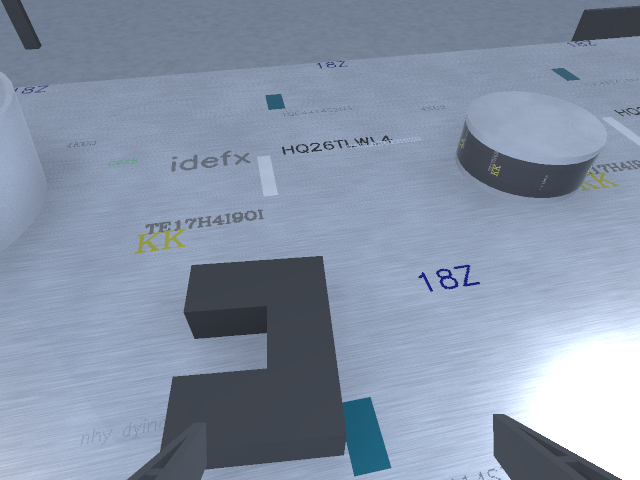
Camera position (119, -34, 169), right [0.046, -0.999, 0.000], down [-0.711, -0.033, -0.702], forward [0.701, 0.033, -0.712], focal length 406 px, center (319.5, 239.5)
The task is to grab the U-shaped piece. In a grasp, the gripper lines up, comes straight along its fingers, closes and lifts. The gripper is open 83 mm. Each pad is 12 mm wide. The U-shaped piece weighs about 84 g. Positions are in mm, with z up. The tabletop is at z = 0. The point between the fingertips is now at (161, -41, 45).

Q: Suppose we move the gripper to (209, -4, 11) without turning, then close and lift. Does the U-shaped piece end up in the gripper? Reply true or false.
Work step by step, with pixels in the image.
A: Open fingertips: (164, 348) and (355, 343)
Their height above the table: 11 mm
Way in: clear.
The fingers overlap it by 22 mm from their tips.
Width at the pads: 63 mm
Once gripped, the pads press on it head-on.
Weight: about 84 g
Center of mass: (267, 348)
The pads can hold that.
Answer: true
